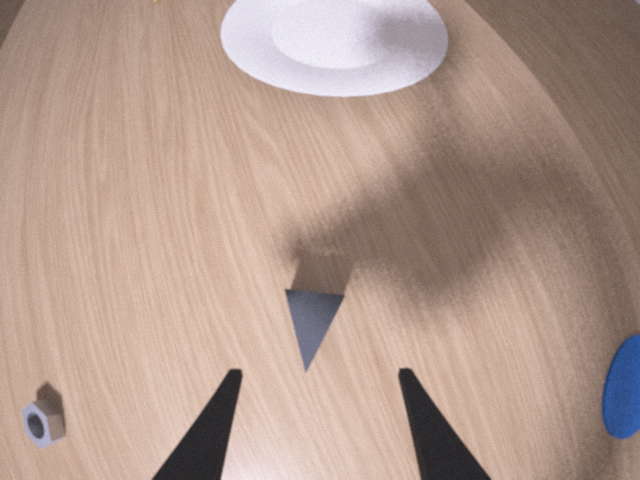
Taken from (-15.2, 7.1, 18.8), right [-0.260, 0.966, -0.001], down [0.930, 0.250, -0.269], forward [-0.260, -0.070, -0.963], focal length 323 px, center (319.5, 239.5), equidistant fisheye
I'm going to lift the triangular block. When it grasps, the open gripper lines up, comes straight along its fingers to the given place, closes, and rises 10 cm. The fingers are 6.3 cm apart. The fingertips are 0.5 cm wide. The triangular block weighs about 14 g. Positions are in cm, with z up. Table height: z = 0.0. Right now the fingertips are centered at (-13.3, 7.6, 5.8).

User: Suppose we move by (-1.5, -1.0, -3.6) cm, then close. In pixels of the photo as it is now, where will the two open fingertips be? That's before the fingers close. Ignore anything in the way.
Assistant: (248, 330) and (371, 330)

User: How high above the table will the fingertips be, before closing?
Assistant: 2.2 cm

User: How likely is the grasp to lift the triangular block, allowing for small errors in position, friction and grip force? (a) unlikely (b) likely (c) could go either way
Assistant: c
